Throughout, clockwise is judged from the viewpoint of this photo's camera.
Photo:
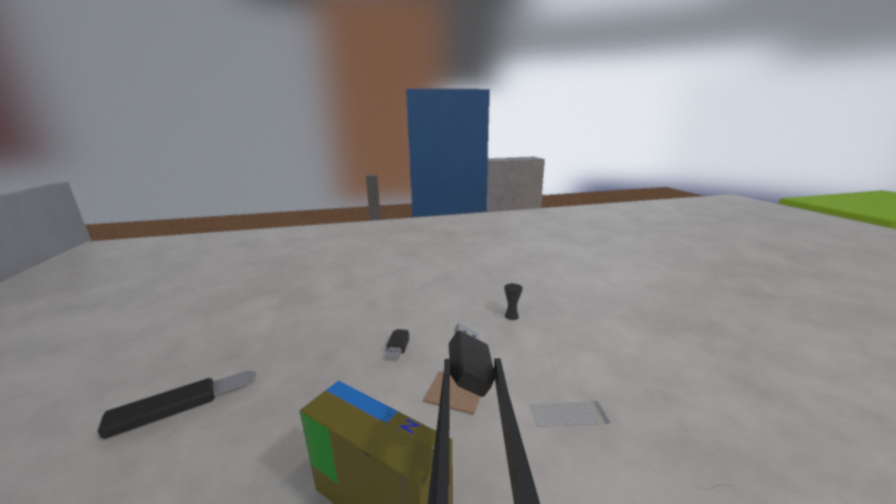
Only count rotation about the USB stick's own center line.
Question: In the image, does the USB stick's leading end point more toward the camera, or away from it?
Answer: away
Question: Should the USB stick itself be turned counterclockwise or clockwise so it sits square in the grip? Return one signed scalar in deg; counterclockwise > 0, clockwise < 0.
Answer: 31
